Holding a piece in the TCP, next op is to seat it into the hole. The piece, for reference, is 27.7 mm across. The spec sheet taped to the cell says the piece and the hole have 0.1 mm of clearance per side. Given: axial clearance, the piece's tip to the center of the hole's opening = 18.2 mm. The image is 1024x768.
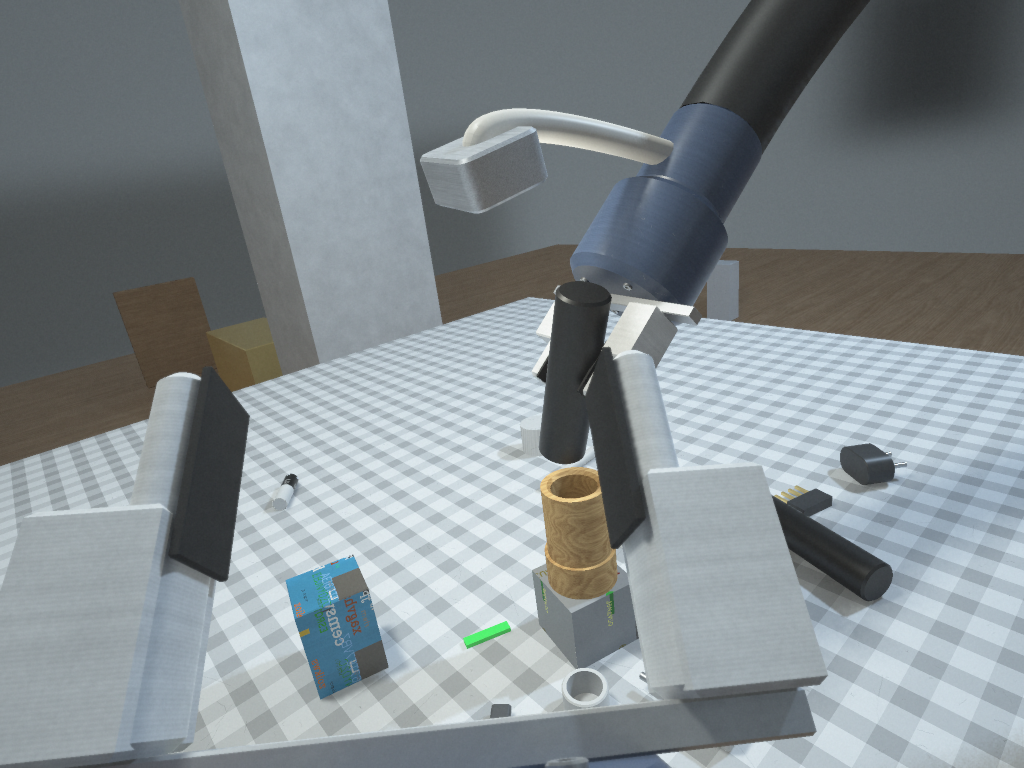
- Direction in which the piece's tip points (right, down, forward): [-0.06, 0.82, 0.56]
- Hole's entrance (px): (573, 483)
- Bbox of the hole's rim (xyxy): [550, 471, 597, 496]
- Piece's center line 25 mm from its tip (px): (566, 416)
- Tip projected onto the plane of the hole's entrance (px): (564, 477)
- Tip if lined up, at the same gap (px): (570, 456)
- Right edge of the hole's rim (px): (597, 481)
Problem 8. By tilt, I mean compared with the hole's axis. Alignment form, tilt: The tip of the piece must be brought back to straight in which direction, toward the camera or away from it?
The tip must be brought back 13° toward the camera.
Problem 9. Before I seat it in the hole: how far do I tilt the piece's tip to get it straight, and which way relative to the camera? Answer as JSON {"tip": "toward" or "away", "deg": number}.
{"tip": "toward", "deg": 13}
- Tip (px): (561, 450)
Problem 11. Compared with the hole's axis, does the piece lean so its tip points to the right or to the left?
Left
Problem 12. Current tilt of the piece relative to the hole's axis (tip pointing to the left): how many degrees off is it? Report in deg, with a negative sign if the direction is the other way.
11
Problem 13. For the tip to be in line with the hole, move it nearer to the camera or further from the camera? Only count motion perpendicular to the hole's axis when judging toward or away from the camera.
Nearer
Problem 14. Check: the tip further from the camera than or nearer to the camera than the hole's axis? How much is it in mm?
8 mm further
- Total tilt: 17 degrees
